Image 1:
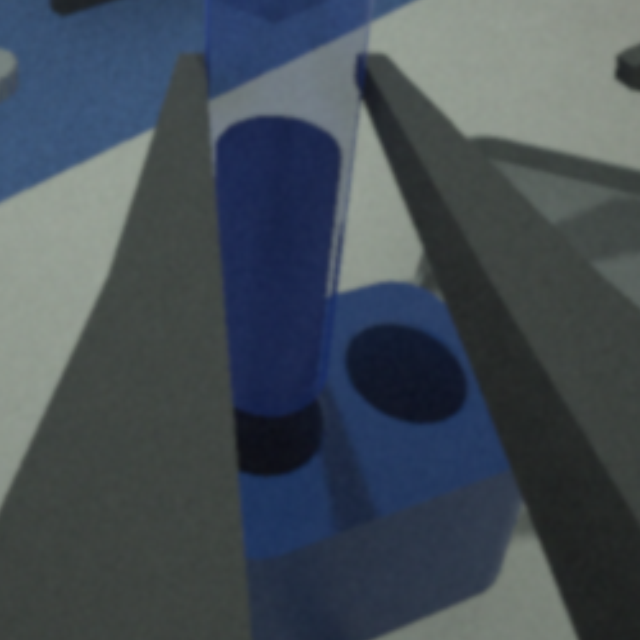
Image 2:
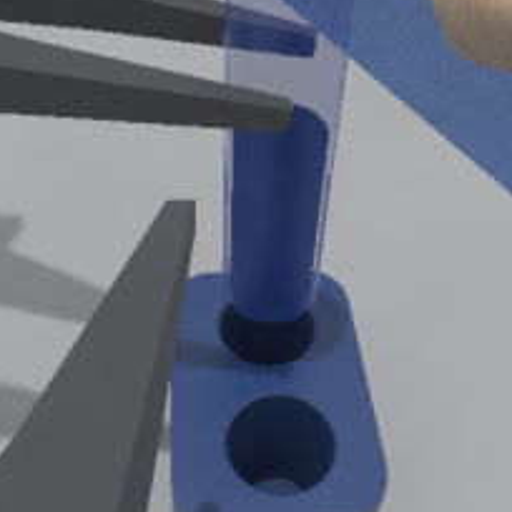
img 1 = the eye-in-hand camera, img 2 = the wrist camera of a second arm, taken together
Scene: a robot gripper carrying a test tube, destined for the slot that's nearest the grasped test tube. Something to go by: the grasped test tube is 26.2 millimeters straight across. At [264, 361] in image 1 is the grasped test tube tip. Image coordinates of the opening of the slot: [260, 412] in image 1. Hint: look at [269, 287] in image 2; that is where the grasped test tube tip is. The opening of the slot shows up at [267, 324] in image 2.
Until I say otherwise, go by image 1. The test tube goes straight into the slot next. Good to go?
Yes. It's lined up and straight, so push it straight in.
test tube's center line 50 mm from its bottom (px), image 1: [276, 167]
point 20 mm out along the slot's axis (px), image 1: [264, 346]
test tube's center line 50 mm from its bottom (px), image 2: [280, 142]
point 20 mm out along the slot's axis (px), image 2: [271, 277]
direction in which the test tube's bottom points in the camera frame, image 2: [-0.05, 0.77, 0.64]
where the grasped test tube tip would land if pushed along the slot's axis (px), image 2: [266, 324]
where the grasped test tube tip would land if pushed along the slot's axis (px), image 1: [260, 413]
